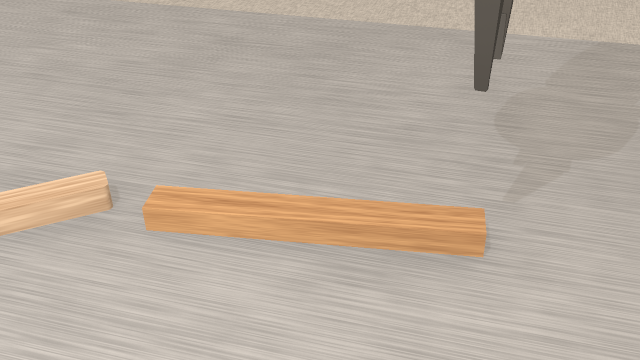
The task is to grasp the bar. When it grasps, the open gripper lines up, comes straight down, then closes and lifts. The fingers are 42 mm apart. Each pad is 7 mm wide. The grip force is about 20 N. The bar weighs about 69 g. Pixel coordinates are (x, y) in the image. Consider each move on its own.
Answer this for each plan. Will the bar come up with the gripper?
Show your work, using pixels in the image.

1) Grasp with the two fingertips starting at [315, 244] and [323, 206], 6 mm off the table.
Way in: clear.
The fingers overlap it by 13 mm from their tips.
Width at the pads: 27 mm
Once gripped, the pads press on it head-on.
Weight: about 69 g
Center of mass: [312, 219], 5 mm horizontally from the middle of where it's gripped
The pads can hold that.
Answer: Yes

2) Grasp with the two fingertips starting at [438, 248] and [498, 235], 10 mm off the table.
Way in: clear.
The fingers overlap it by 8 mm from their tips.
They meet a corner or a slope.
That's too steep for friction to hold.
Answer: No

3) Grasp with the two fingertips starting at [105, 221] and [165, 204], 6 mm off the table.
Way in: a finger hits the bar at [164, 186].
Answer: No

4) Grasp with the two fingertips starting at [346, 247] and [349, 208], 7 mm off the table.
Way in: clear.
The fingers overlap it by 12 mm from their tips.
Width at the pads: 27 mm
Once gripped, the pads press on it about 5° from head-on.
Weight: about 69 g
Center of mass: [312, 219], 25 mm horizontally from the middle of where it's gripped
The pads can hold that.
Answer: Yes

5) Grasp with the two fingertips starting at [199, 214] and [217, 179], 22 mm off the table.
Way in: clear.
Between the pads: nothing. They close 4 mm short of it.
Answer: No

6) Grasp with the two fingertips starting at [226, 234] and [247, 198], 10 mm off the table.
Way in: clear.
The fingers overlap it by 9 mm from their tips.
Width at the pads: 28 mm
Once gripped, the pads press on it about 5° from head-on.
Weight: about 69 g
Center of mass: [312, 219], 50 mm horizontally from the middle of where it's gripped
The pads can hold that.
Answer: Yes
